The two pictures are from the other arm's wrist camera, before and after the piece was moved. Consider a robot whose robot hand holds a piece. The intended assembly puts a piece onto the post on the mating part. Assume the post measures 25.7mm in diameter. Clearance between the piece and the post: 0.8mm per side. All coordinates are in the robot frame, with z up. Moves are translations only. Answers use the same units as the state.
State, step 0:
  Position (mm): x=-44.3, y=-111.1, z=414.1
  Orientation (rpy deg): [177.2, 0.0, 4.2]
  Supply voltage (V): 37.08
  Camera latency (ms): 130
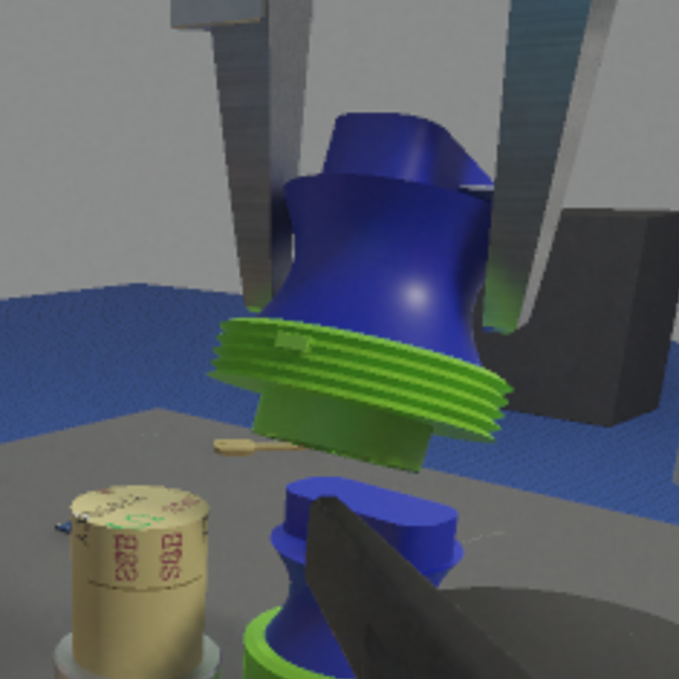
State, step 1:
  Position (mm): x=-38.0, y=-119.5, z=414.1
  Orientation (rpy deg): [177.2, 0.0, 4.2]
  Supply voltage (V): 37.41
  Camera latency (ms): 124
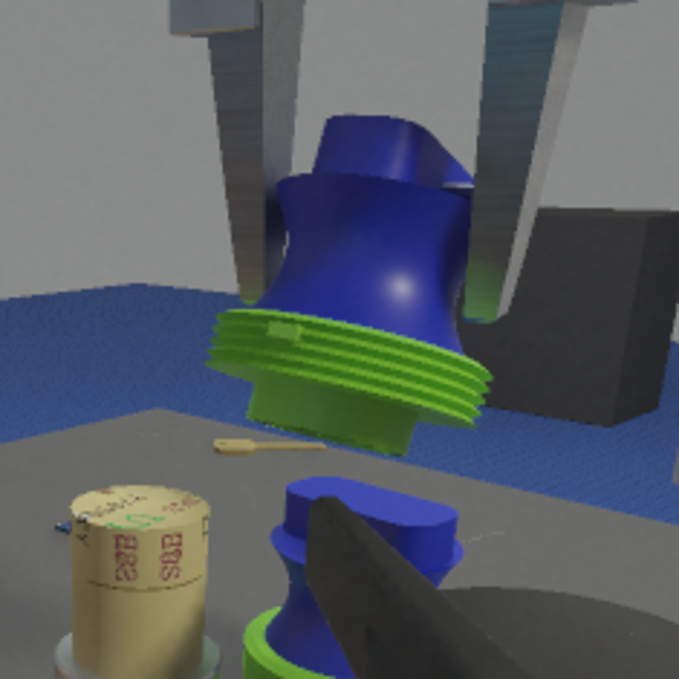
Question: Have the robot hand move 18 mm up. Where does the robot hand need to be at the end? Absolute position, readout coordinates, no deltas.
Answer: x=-38.0, y=-119.5, z=432.1
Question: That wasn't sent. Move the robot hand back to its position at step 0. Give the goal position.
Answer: x=-44.3, y=-111.1, z=414.1
